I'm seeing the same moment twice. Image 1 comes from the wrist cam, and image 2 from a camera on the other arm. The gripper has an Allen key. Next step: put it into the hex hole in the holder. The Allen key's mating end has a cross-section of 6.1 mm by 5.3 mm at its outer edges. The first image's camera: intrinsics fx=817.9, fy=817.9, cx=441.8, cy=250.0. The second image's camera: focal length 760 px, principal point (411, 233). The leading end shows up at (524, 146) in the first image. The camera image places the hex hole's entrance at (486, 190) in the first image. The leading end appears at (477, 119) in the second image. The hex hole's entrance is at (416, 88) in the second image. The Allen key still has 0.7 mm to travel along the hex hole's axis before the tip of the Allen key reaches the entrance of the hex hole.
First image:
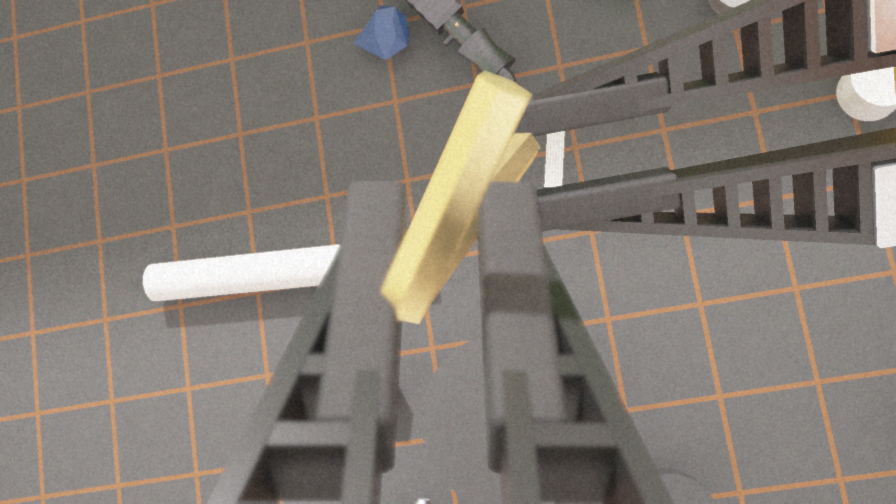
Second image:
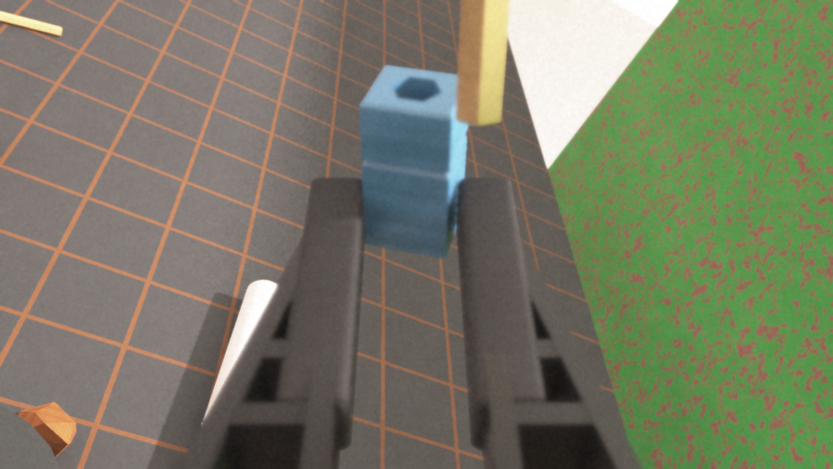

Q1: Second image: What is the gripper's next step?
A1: Tilt the Allen key's back end 12° toward the camera, pivoting on its leading end. Turn it 20° counterclockwise, as seen from its back end. Shift the Allen key 8 mm left and 8 mm away from the camera. Then slide it straight in.
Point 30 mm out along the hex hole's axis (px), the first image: (484, 238)
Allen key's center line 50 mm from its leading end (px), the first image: (456, 230)
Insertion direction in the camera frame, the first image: [0.06, -0.32, 0.95]
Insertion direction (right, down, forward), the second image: [-0.01, 0.77, 0.64]
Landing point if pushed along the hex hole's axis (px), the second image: (477, 124)
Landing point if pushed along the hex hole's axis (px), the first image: (524, 146)
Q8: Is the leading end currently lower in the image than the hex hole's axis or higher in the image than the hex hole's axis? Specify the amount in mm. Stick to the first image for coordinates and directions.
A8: Higher, 9 mm
